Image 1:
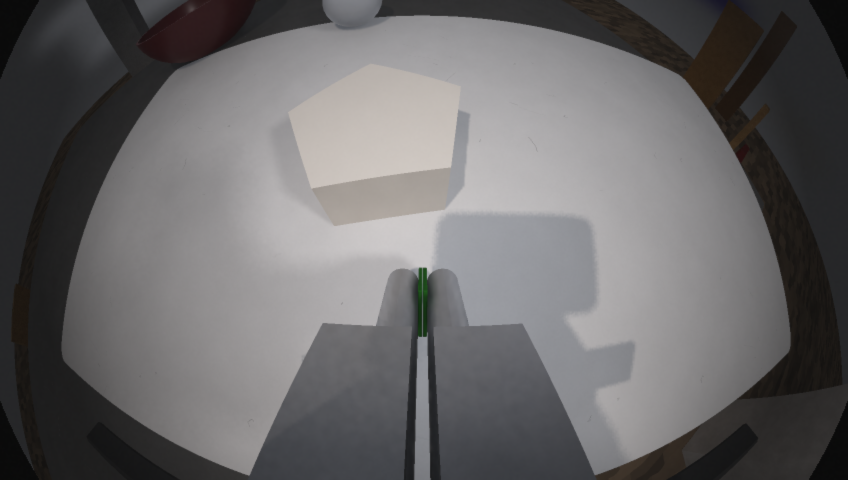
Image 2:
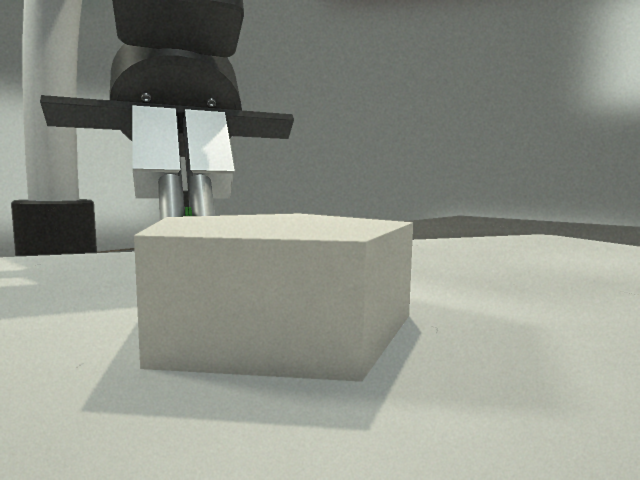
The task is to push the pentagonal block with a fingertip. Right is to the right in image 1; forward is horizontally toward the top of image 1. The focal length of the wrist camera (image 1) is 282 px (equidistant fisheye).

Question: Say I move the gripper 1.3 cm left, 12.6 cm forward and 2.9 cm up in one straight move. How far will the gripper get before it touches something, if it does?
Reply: About 3.3 cm

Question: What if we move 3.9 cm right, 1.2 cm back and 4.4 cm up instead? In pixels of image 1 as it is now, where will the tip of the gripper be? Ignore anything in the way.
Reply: (589, 290)
